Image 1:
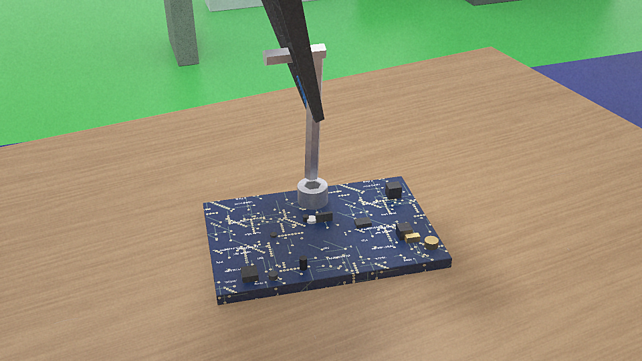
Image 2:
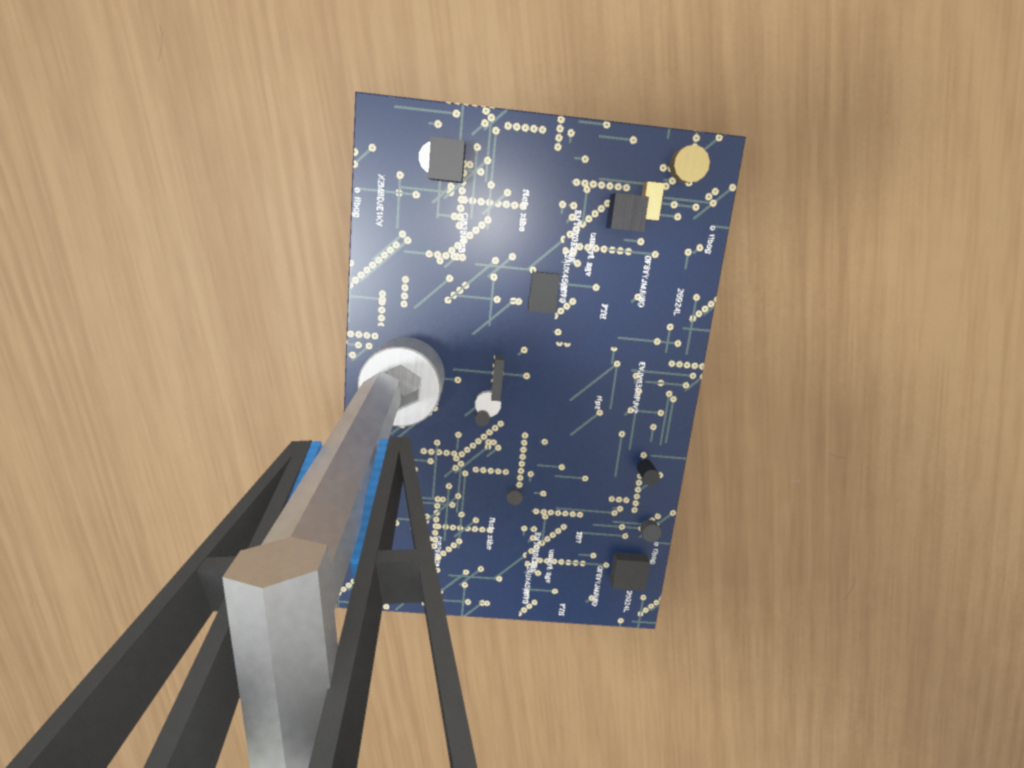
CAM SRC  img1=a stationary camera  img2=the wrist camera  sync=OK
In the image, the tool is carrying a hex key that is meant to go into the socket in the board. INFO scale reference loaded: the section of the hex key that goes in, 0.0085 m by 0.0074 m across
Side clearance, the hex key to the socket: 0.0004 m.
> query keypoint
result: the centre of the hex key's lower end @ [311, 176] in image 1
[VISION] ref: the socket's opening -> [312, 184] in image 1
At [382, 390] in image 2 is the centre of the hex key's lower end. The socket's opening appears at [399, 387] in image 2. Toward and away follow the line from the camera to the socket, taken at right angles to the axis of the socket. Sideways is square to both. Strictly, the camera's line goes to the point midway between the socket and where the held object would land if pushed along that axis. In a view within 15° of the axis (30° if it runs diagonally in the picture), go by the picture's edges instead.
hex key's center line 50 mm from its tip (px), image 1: [314, 100]
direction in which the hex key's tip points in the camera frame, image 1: [-0.04, 0.82, 0.57]
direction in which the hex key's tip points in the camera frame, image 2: [-0.09, -0.22, 0.97]
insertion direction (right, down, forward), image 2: [-0.03, -0.25, 0.97]
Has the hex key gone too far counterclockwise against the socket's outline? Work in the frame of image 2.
Yes
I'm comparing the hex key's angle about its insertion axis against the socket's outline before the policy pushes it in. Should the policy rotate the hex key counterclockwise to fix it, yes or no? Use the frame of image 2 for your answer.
No.
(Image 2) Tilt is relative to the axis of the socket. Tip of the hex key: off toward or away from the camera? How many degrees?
Away, 3°
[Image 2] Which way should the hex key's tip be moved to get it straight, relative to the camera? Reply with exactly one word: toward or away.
toward
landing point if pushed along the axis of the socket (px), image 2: [385, 386]
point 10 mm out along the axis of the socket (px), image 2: [392, 401]
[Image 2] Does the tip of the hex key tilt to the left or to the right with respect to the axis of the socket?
left
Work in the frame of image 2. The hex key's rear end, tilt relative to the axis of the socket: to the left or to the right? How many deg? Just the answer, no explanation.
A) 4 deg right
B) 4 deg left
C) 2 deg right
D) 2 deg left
C
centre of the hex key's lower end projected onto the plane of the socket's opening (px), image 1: [311, 182]
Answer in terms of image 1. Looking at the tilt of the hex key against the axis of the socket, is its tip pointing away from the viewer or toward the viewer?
away
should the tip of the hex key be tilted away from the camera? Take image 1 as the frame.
no
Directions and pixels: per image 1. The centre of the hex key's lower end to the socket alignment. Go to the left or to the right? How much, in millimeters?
right, 1 mm
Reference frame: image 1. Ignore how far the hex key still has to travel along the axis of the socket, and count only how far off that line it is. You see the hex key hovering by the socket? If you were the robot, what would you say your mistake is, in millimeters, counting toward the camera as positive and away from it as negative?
-3 mm
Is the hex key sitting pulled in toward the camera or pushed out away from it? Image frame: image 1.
Pushed out away from the camera, 3 mm.
